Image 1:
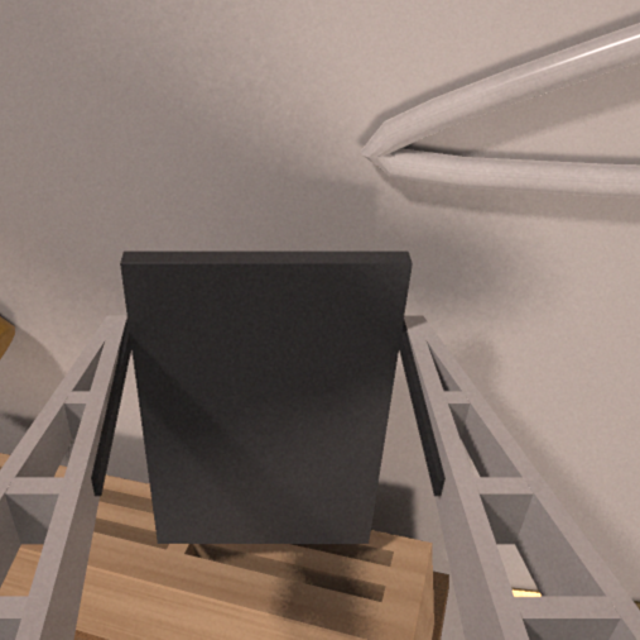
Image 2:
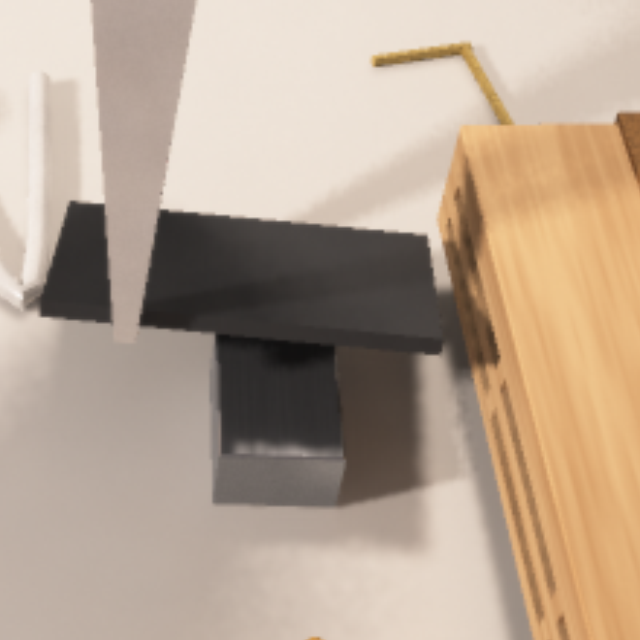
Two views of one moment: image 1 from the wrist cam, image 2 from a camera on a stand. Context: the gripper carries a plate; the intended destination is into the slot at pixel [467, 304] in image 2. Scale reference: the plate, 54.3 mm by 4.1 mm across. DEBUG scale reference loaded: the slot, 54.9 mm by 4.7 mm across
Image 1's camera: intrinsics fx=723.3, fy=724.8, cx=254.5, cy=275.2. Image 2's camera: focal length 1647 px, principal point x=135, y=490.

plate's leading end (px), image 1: x=263, y=537
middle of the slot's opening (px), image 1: x=292, y=537
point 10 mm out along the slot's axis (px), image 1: x=287, y=513
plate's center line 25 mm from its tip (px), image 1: x=263, y=474
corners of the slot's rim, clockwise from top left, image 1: x=205, y=510, x=394, y=551, x=390, y=566, x=199, y=523
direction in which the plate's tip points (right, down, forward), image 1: [0.00, 0.81, 0.59]
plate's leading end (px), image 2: x=434, y=291
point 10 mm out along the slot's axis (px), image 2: x=425, y=305
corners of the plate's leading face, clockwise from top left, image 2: x=428, y=234, x=444, y=339, x=440, y=355, x=425, y=250
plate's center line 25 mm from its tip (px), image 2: x=325, y=281
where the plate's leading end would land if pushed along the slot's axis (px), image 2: x=477, y=291
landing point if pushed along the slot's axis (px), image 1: x=268, y=561
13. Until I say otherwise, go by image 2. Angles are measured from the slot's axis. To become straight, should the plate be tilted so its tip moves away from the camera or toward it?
It should be tilted so its tip moves away from the camera.
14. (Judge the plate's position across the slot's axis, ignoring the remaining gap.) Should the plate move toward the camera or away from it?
away
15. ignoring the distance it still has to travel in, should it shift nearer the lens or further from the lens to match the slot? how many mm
further from the lens, 9.0 mm
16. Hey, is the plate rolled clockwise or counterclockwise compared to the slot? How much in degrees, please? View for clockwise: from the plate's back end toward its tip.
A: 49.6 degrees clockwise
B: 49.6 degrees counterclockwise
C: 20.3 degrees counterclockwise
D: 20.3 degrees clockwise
C
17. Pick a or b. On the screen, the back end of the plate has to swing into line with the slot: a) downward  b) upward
a
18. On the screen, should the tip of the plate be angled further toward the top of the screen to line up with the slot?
Yes
